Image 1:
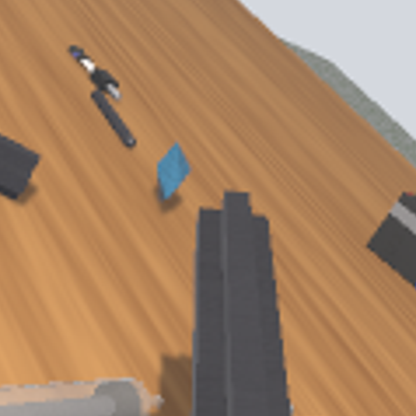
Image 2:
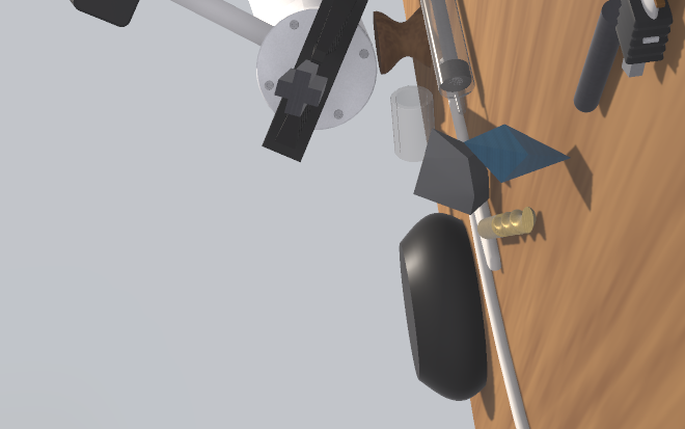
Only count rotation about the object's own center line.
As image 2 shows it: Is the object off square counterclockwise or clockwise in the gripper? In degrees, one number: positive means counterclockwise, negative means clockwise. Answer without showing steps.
8
